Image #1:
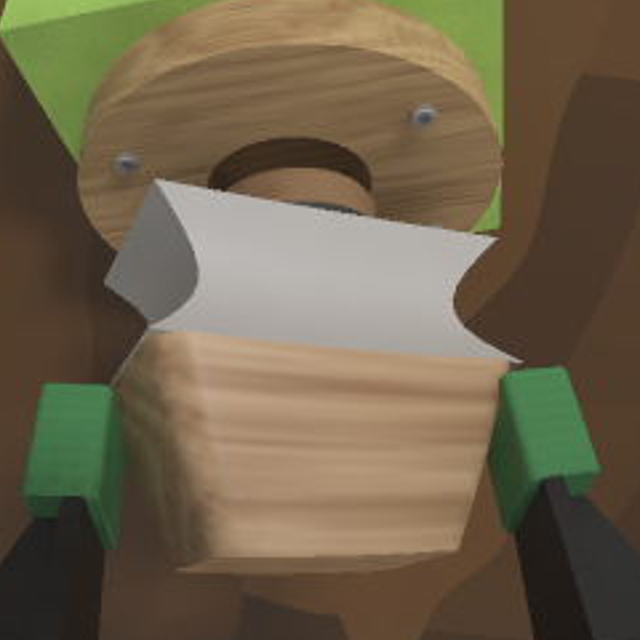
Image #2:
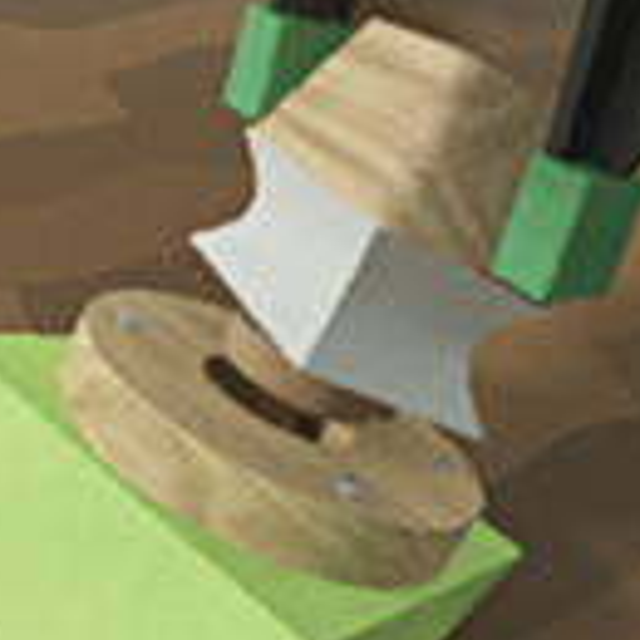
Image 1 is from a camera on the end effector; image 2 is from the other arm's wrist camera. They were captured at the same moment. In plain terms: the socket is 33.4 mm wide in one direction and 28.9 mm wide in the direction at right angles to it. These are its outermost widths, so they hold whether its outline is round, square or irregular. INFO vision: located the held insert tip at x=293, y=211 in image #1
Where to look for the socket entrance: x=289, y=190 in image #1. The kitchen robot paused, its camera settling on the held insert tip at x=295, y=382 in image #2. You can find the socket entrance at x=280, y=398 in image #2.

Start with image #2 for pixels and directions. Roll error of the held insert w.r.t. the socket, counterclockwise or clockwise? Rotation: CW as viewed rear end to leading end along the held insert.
clockwise
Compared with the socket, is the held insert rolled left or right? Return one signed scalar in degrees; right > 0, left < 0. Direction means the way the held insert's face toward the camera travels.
-33.7
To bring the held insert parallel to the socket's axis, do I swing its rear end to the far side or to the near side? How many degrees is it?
near side, 2.7°
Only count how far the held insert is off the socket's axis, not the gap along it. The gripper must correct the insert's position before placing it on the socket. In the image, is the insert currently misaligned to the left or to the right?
To the right
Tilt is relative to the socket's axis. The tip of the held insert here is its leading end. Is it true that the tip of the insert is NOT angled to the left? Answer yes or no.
no
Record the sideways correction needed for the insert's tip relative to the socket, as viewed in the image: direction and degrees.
Right, 1.6°
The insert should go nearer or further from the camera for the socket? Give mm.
Nearer, 2 mm.
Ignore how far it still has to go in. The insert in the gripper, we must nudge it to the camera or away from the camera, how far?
To the camera, 2 mm.
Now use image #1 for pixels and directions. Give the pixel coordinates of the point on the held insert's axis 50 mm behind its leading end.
x=311, y=499
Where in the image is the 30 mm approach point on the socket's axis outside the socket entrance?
x=298, y=347
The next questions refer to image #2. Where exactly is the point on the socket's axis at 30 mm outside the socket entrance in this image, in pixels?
x=361, y=240
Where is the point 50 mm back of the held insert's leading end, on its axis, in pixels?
x=438, y=120
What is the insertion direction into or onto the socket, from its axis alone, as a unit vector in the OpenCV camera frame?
[-0.42, 0.86, 0.30]
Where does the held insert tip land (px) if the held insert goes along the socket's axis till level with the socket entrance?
x=287, y=397
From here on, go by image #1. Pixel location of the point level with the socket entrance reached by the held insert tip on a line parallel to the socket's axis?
x=292, y=197
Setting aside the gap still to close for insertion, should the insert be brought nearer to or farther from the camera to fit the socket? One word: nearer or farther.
nearer
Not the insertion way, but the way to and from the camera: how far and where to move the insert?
2 mm closer to the camera
